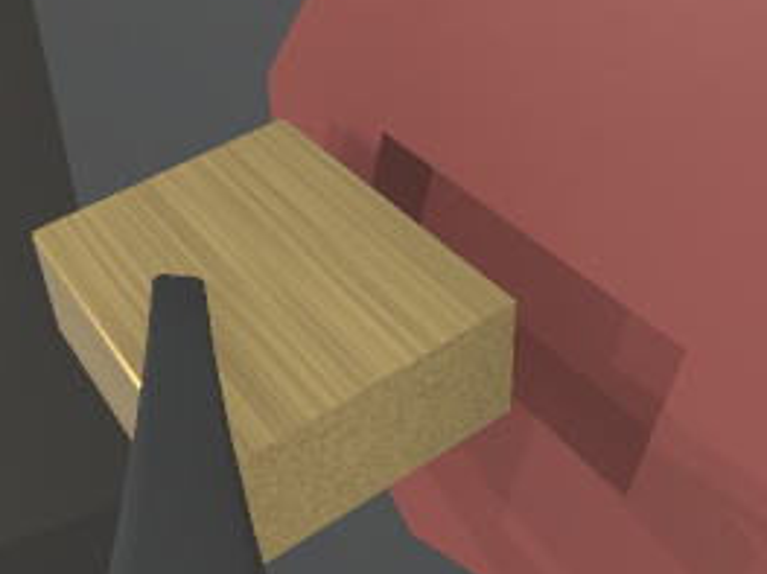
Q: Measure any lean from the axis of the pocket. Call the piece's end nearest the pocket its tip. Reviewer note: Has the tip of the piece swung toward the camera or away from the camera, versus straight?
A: The tip has swung 11.2° toward the camera.
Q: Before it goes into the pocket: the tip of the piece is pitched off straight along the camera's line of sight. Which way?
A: Toward the lens
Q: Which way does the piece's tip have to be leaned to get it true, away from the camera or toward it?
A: Away
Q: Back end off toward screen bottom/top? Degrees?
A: Toward screen bottom, 10.7°
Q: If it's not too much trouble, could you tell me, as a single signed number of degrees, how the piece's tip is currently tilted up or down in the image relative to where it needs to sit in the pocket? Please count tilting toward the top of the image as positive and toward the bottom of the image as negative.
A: +10.7°
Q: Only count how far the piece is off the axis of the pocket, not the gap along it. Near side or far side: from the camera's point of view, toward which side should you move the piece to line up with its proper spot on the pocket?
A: Near side
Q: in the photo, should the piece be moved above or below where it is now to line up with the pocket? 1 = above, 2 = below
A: 2
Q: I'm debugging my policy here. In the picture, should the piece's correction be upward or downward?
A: Downward
